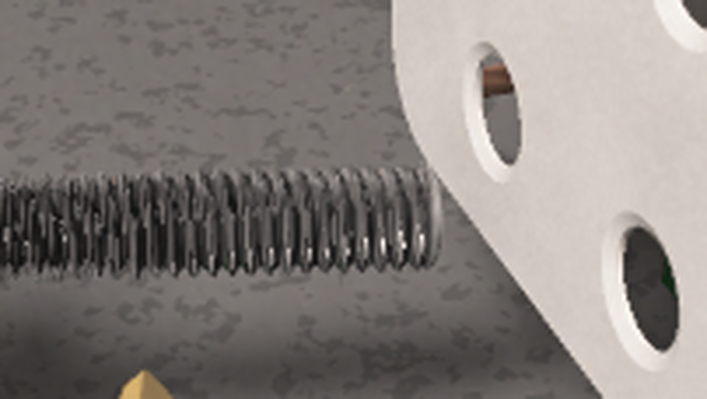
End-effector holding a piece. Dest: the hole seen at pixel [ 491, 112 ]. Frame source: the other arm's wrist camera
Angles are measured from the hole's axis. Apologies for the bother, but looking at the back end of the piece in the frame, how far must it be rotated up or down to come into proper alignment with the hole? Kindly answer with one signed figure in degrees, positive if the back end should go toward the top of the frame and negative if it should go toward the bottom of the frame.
-9.0°
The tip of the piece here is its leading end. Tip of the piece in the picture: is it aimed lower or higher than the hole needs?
lower
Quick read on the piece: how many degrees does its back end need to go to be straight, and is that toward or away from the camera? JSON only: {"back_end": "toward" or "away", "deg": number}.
{"back_end": "toward", "deg": 6.0}
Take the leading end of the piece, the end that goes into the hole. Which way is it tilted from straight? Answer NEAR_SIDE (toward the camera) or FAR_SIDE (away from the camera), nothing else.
NEAR_SIDE
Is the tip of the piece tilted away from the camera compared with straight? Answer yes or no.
no
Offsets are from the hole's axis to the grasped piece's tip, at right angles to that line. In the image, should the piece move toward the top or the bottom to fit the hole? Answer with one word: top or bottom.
top
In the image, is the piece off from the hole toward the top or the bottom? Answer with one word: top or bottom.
bottom
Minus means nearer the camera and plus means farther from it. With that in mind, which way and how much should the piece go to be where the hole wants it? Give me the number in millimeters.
-9.4 mm
